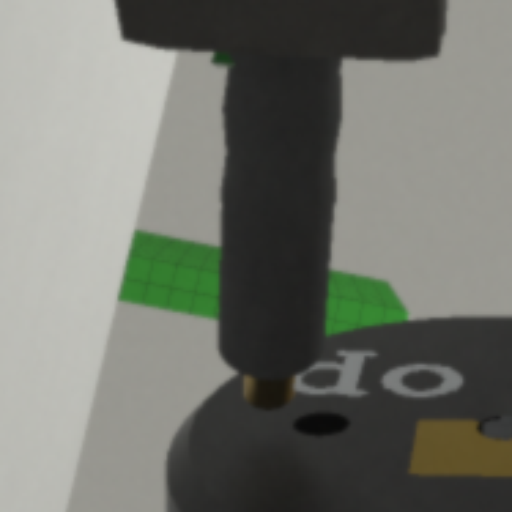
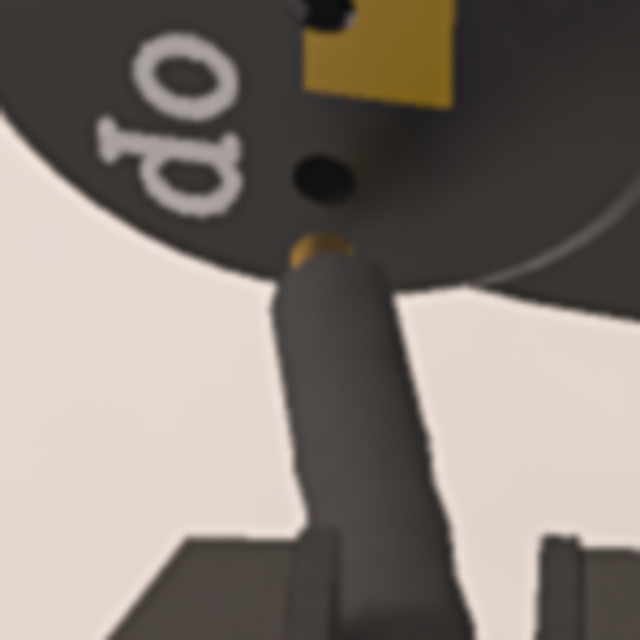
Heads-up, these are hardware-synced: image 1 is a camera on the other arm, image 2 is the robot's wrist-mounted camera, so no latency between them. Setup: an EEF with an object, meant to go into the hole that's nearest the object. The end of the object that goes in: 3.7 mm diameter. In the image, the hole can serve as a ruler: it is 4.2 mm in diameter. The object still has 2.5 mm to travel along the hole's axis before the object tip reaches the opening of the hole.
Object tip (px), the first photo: (269, 393)
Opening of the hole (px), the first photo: (321, 423)
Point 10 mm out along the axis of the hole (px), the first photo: (321, 295)
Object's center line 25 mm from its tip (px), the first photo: (282, 112)
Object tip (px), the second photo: (322, 254)
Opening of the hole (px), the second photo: (324, 180)
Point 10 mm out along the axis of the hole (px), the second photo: (285, 292)
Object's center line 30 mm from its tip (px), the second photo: (393, 611)
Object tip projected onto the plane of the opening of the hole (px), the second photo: (331, 227)
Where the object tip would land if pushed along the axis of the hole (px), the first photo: (269, 425)

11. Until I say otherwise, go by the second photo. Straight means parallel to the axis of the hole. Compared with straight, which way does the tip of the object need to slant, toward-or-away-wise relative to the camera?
Toward the camera

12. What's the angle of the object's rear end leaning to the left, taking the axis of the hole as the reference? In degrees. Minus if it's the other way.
-18

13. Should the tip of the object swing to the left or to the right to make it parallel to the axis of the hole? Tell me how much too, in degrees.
Right, 18°

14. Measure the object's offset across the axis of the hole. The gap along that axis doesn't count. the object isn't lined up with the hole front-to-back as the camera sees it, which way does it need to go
forward, toward the camera
